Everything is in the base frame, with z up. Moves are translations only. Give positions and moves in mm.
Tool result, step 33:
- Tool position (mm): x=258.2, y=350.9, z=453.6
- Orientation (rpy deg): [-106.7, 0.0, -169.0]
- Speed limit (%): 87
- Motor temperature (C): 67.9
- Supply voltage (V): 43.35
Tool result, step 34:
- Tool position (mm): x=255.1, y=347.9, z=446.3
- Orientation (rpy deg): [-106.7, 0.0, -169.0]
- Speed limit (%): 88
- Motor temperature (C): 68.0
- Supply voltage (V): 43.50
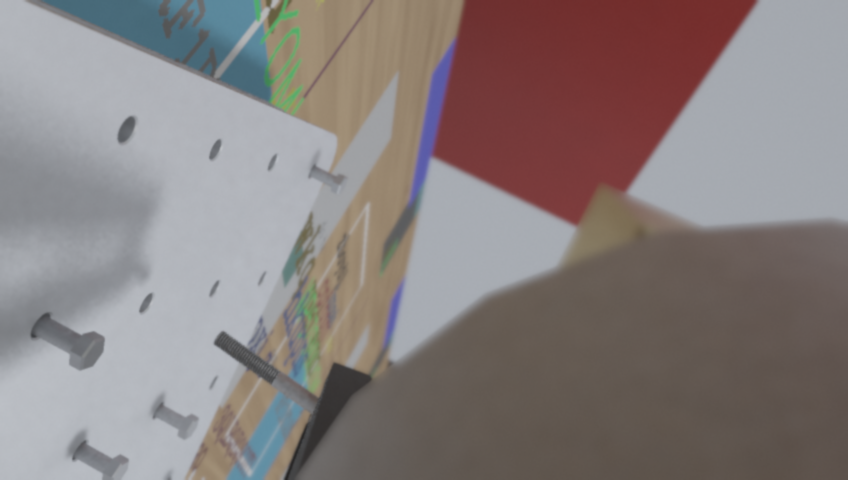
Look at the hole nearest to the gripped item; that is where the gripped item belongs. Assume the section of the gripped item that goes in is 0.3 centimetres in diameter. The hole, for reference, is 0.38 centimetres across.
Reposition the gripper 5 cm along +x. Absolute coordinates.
x=305.1, y=347.9, z=446.3
